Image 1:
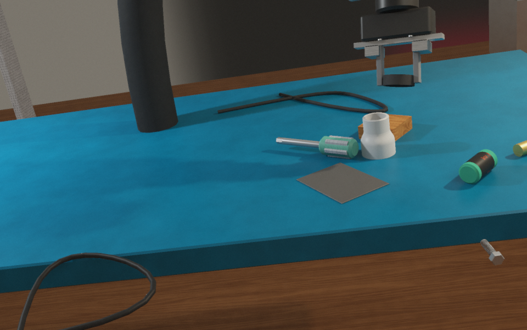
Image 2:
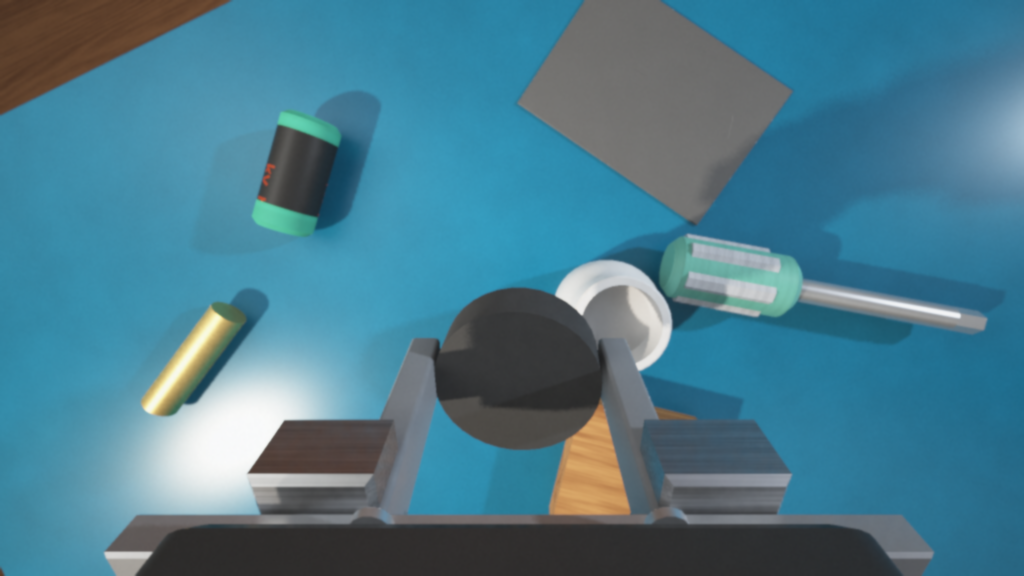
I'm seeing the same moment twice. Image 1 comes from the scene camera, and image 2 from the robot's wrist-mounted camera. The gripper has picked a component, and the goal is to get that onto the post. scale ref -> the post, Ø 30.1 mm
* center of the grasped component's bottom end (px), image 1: x=398, y=86
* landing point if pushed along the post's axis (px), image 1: x=400, y=116
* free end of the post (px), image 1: x=375, y=116
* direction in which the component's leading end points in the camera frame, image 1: [-0.03, 1.00, 0.07]
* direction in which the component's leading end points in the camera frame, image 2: [0.07, -0.42, 0.90]
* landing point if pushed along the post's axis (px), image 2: x=526, y=331
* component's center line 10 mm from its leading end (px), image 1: x=399, y=76
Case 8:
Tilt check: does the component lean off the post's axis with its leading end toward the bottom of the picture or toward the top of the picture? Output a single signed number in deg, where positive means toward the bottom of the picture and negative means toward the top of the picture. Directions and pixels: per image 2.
-21
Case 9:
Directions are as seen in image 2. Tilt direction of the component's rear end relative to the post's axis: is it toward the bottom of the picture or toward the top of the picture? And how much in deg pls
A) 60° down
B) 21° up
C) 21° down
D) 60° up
C
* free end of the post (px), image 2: x=621, y=325
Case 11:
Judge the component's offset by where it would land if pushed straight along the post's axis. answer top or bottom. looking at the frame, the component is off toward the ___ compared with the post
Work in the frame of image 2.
bottom
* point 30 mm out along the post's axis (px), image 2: x=643, y=343
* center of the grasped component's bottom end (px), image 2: x=520, y=355
